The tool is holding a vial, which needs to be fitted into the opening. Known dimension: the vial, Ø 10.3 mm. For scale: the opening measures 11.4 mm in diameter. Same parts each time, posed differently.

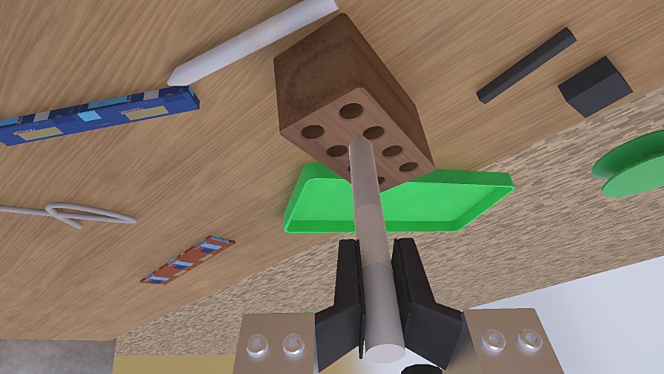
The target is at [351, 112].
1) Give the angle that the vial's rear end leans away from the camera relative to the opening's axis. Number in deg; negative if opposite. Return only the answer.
-20

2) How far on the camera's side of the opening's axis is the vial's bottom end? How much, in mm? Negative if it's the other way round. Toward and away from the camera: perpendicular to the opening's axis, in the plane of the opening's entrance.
1.2
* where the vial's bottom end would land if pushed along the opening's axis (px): [353, 110]
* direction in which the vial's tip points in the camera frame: [-0.01, -0.65, 0.76]

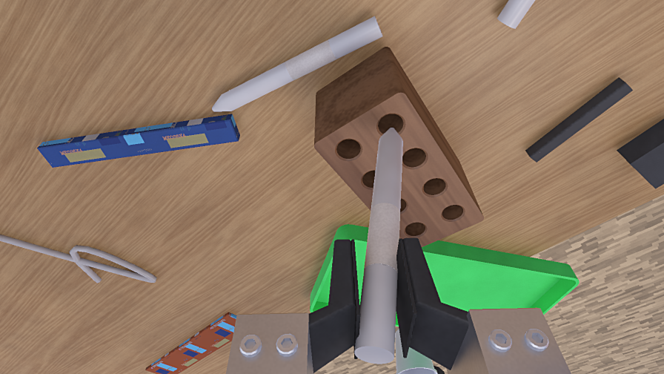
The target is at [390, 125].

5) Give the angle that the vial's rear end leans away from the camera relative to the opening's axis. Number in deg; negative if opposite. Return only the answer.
0

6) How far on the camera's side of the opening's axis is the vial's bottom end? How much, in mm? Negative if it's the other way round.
-0.2
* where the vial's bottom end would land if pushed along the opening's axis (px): [390, 126]
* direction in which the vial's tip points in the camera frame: [0.16, -0.69, 0.71]

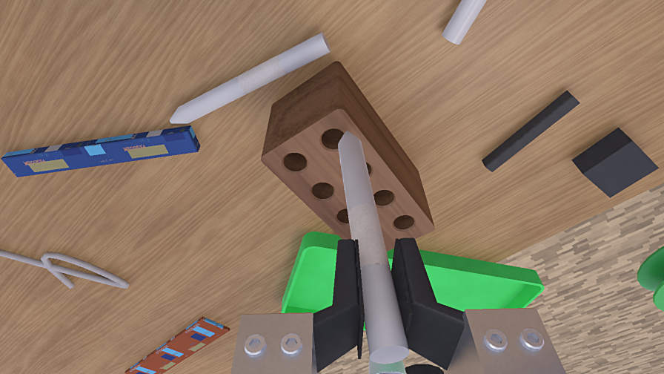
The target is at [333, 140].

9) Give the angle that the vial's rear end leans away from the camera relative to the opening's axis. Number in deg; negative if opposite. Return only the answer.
2

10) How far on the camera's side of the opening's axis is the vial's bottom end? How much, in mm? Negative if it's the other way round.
4.9
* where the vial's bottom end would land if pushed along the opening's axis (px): [347, 130]
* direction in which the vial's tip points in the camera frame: [-0.08, -0.67, 0.74]

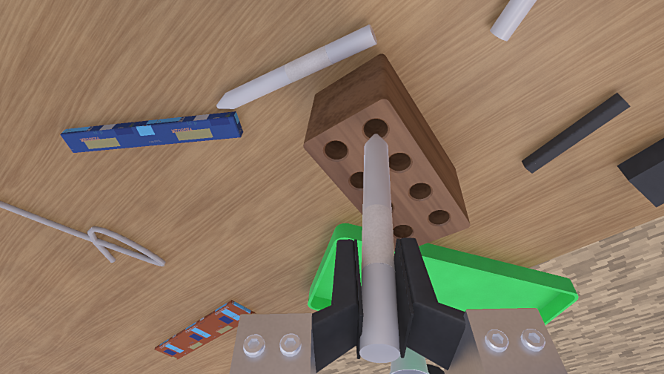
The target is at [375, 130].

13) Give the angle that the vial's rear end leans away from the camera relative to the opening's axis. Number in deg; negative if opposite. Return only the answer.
0

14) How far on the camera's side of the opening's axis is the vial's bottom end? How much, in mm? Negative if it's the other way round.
1.9
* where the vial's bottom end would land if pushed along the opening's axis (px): [375, 126]
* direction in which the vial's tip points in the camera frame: [0.08, -0.65, 0.75]

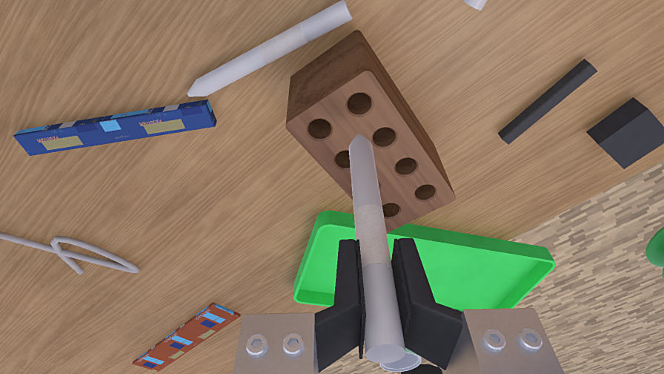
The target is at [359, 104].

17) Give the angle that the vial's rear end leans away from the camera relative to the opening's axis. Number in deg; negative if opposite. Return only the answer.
0

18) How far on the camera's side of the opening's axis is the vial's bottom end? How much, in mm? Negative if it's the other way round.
-8.7
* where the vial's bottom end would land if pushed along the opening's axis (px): [356, 121]
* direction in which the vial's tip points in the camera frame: [-0.01, -0.65, 0.76]

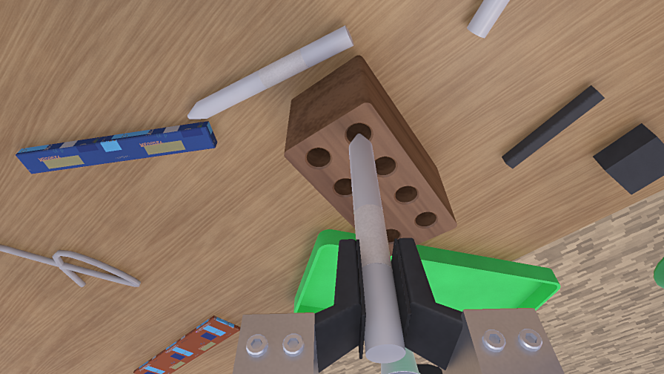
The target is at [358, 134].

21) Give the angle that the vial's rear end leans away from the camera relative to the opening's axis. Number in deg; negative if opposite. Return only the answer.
0

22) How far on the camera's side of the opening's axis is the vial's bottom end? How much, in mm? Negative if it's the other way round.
0.0
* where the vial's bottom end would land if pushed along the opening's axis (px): [358, 134]
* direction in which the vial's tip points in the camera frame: [-0.01, -0.65, 0.76]

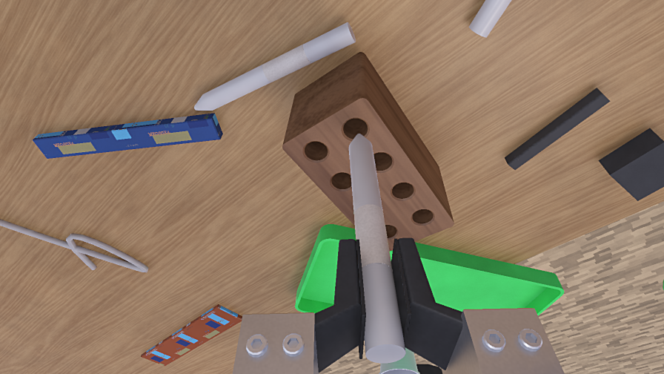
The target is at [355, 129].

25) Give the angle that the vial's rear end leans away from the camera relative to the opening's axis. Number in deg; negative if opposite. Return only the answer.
0
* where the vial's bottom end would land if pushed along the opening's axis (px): [358, 130]
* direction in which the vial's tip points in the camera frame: [-0.01, -0.65, 0.76]

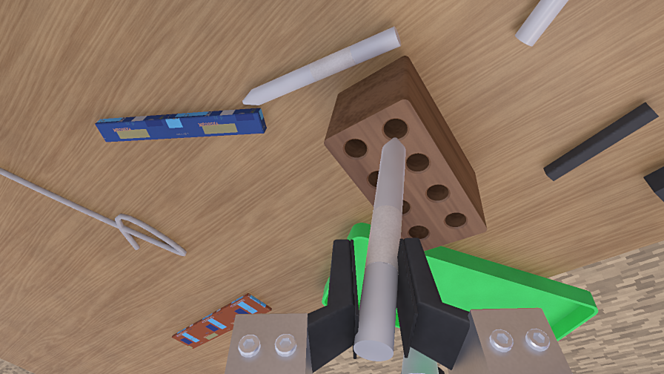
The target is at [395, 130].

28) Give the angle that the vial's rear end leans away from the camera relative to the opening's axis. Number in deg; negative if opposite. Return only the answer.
-1

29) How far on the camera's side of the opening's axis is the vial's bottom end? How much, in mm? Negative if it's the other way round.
2.1
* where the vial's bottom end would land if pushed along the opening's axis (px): [395, 126]
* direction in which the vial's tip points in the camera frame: [0.18, -0.63, 0.76]
